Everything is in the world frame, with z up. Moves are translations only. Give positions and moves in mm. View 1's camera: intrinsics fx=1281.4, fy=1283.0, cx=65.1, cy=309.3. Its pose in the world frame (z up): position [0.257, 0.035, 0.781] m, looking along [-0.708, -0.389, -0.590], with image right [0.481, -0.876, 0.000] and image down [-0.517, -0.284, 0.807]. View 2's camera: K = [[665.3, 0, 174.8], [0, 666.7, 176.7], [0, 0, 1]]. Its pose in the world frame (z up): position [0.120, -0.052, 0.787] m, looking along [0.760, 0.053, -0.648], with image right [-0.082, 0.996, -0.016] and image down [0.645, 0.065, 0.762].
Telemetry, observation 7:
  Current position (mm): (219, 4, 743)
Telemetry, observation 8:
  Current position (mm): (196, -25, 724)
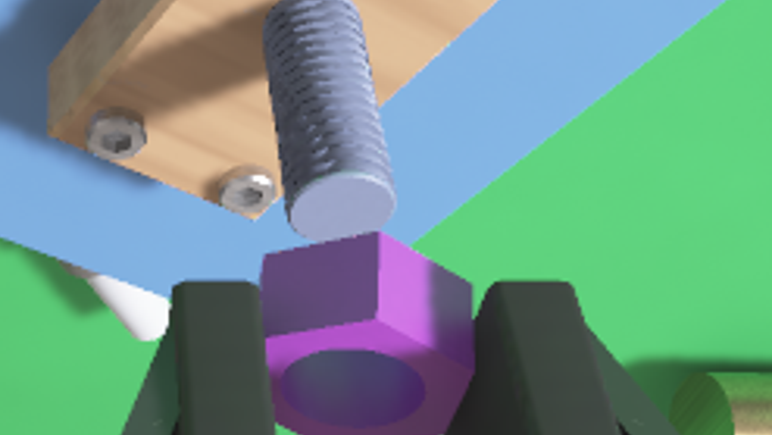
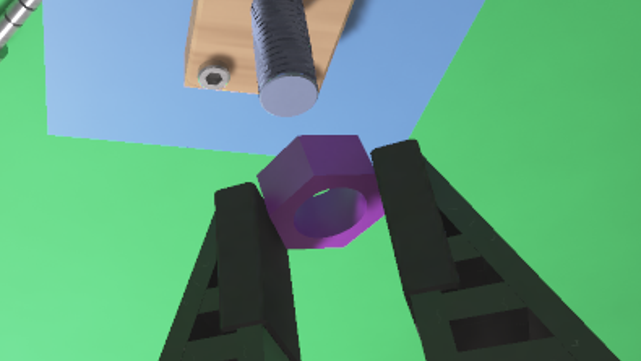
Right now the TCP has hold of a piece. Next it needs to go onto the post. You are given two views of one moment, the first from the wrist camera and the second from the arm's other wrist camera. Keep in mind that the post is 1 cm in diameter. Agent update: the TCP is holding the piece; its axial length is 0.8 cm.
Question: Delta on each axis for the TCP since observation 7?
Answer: (-23, -29, -19)

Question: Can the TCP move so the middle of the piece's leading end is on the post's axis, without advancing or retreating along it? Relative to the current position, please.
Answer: (-3, -3, 0)

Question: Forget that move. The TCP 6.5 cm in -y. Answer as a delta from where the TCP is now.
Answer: (0, -65, 0)
